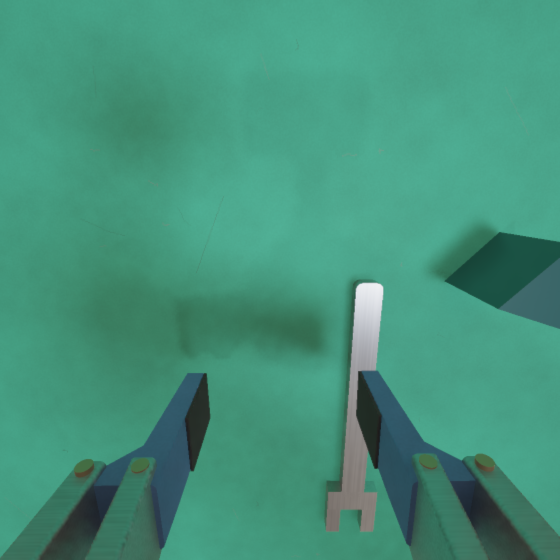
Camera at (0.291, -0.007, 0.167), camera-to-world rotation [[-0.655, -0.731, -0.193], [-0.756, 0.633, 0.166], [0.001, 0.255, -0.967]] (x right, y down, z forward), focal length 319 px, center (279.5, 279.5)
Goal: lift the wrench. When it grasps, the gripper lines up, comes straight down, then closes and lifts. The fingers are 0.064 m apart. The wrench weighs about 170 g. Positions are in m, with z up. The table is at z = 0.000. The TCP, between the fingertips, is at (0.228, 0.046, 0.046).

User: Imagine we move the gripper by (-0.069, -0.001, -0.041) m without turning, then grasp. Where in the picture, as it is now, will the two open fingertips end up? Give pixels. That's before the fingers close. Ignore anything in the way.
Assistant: (305, 429) and (412, 427)

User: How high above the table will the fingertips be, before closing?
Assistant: 0.005 m

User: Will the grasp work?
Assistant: Yes.
